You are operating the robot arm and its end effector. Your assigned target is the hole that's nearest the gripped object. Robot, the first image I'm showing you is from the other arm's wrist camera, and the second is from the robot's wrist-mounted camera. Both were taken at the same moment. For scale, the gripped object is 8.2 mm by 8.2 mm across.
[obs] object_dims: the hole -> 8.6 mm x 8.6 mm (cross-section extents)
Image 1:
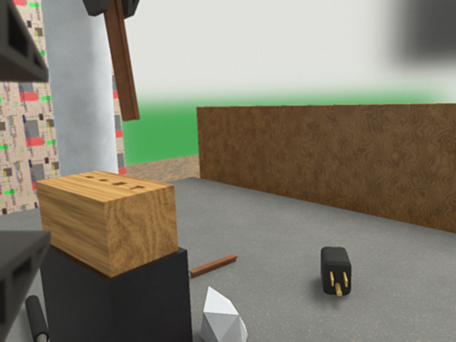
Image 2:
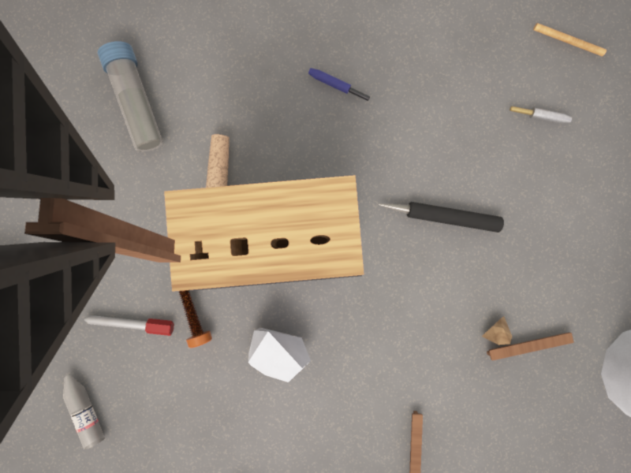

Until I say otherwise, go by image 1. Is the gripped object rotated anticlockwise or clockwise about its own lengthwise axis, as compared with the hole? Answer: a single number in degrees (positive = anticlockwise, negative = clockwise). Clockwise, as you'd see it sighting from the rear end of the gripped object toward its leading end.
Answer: -5.4

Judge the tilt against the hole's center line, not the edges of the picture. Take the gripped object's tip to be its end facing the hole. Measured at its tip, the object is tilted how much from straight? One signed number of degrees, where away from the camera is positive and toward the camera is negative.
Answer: +6.6°

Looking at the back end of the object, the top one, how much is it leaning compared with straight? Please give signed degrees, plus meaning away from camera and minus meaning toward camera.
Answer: -6.6°

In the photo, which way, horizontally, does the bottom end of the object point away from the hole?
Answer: Right

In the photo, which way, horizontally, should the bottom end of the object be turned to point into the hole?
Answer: Left
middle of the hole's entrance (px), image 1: (135, 187)
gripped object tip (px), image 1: (130, 120)
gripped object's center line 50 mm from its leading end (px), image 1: (114, 25)
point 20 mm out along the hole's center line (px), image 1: (133, 153)
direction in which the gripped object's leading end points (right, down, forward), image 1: [0.09, 0.94, 0.32]
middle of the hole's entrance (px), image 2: (198, 250)
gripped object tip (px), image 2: (170, 251)
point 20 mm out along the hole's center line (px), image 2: (186, 250)
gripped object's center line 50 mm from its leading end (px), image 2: (92, 228)
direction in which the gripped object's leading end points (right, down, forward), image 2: [0.05, 0.15, 0.99]
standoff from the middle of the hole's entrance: 39 mm
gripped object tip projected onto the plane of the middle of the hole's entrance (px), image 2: (198, 250)
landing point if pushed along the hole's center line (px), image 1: (135, 187)
